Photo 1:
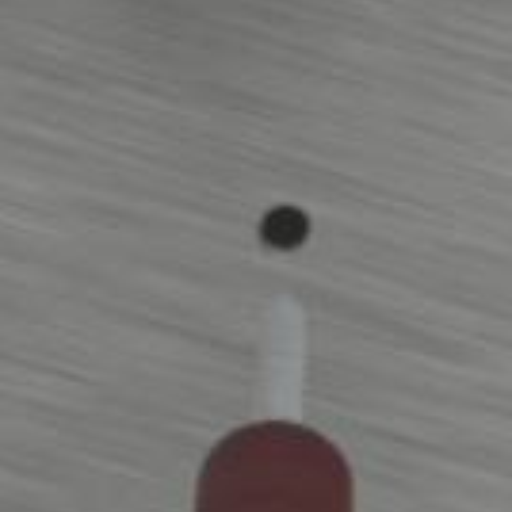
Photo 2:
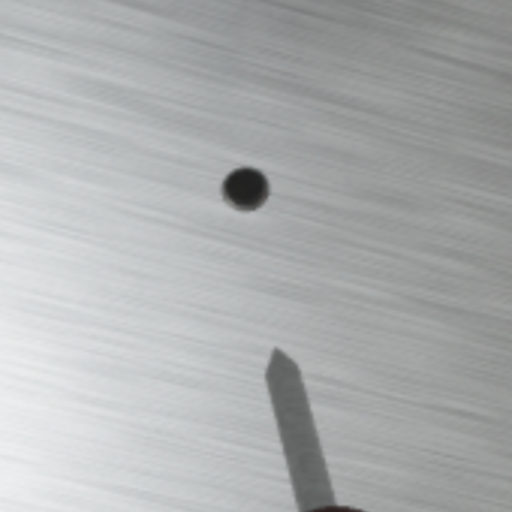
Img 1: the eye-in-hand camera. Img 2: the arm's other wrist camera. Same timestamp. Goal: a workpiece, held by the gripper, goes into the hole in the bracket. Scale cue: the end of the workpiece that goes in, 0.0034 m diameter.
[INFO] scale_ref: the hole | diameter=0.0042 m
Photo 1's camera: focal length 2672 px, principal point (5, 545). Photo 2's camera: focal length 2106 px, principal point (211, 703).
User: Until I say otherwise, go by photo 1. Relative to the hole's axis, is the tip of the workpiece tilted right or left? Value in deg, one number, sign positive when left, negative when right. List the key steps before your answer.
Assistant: Tip at (283, 295)
30 mm back along its center line: (276, 451)
If it were straight, that would be at (308, 446)
The difference has a component of 32.0 px left
At about 14.61 px/mm, that's 32.0 / 14.61 = 2.2 mm
Its tail end leans asin(2.2 / 30) = 4° that way, so its tip points right
So: -4
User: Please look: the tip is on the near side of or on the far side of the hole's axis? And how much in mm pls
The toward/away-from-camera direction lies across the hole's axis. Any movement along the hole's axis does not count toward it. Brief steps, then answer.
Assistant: Photo 1: tip at (283, 295), hole at (285, 230)
Photo 2: tip at (276, 349), hole at (245, 189)
Let g be the gap along the axis, d the offset away from photo 1's camera, and s the offset to the right in photo 1
s ≈ -1.1 mm
In photo 1 it looks 5.0 mm out along the axis: 0.33 g + 0.95 d + 0.01 s = 5.0
In photo 2 it looks 15.1 mm out along the axis: 0.42 g - 0.9 d + 0.1 s = 15.1
Solving: g = 27.2 mm, d = -4.2 mm
So: 4.2 mm to the near side
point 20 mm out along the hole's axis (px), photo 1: (299, 309)
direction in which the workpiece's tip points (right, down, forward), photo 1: [0.11, -0.44, 0.89]
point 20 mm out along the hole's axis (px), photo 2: (253, 278)
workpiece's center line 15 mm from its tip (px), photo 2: (296, 427)
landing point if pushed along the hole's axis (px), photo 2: (262, 223)
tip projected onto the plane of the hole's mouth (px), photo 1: (266, 189)
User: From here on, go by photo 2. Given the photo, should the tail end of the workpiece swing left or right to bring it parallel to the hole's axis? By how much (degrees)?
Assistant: 4° left
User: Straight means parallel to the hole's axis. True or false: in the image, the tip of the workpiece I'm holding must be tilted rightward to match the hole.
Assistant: True
